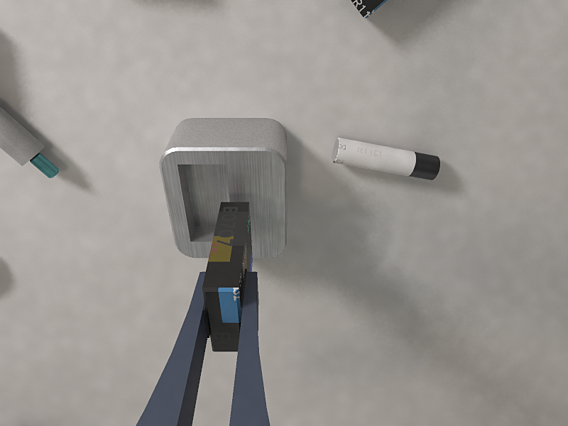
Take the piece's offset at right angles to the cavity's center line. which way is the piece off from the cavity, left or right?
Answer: right

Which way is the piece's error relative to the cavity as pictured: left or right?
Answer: Right

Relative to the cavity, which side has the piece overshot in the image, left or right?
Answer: Right

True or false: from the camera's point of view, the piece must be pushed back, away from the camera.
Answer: False
